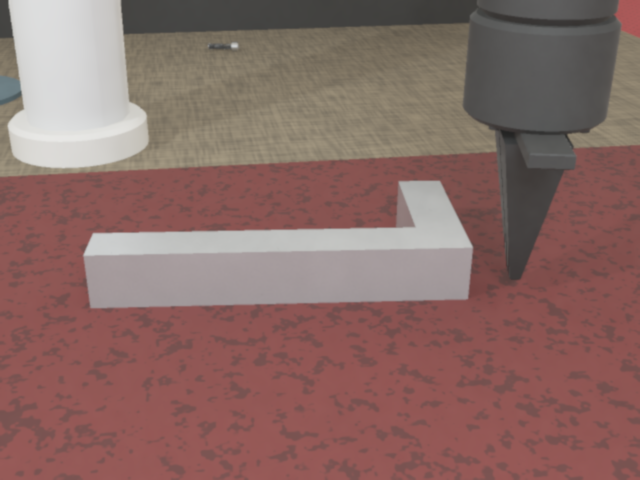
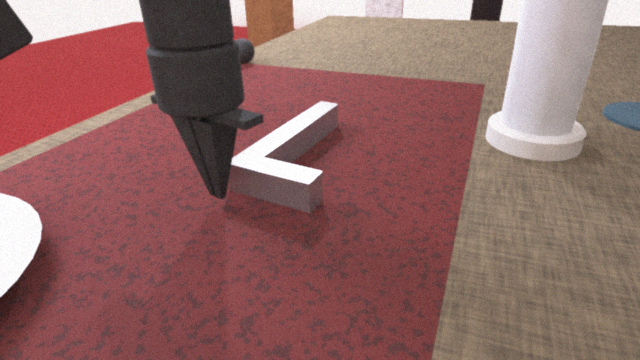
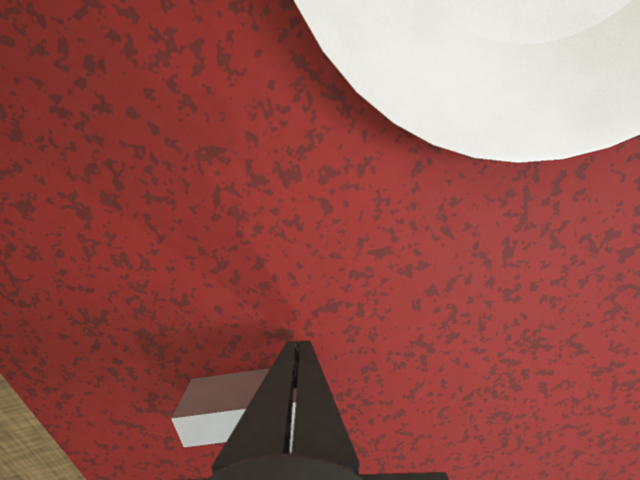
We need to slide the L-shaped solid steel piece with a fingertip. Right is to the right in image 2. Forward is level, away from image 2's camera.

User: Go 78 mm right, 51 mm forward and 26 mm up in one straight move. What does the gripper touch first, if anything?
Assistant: The L-shaped solid steel piece
